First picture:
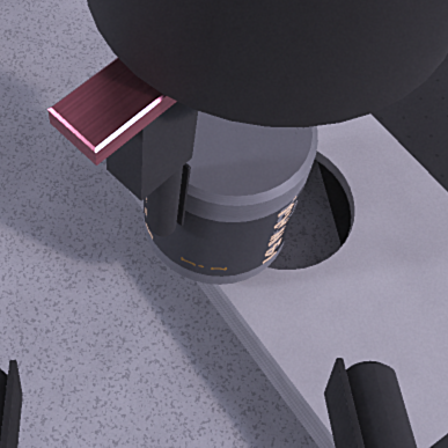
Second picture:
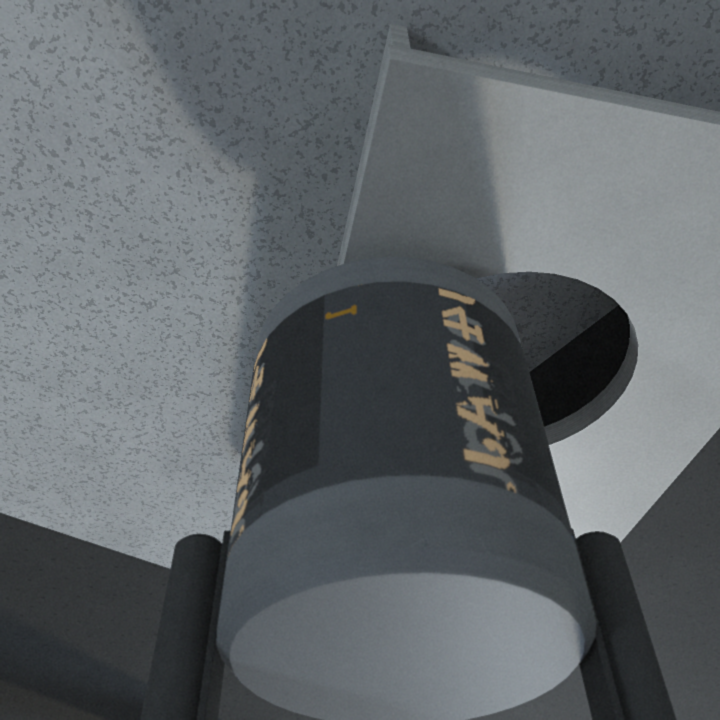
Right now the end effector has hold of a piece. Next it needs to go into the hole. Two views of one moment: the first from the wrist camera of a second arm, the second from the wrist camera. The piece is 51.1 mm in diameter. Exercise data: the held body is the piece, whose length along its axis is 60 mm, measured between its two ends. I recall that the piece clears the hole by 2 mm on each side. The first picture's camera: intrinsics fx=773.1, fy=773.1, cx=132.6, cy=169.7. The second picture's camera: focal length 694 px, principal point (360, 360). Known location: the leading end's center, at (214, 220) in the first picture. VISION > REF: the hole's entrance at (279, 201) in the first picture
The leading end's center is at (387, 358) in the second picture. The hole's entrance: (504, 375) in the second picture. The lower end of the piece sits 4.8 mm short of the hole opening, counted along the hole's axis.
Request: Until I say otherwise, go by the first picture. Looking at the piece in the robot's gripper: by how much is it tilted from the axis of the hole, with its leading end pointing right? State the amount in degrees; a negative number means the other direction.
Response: 1
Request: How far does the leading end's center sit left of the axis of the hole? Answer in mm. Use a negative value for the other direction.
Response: 20.8
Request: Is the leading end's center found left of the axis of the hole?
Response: Yes
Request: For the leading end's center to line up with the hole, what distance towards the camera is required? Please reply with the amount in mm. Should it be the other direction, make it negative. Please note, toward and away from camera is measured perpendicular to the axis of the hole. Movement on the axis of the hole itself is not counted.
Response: -17.7
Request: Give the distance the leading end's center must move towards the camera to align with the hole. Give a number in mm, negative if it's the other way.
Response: -17.7
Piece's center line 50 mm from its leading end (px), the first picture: (228, 144)
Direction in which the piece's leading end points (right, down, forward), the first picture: [0.01, 0.52, 0.86]
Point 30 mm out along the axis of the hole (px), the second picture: (531, 494)
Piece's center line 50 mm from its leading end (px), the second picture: (401, 595)
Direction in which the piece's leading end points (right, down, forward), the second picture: [-0.01, -0.69, 0.72]
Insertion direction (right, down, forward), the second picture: [-0.01, -0.70, 0.72]
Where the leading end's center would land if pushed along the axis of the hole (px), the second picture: (386, 341)
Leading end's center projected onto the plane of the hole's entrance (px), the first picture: (213, 226)
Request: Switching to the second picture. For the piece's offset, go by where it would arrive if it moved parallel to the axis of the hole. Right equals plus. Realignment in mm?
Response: 22.9 mm
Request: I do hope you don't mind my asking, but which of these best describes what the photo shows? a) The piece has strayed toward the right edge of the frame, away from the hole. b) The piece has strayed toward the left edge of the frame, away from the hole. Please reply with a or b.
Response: b
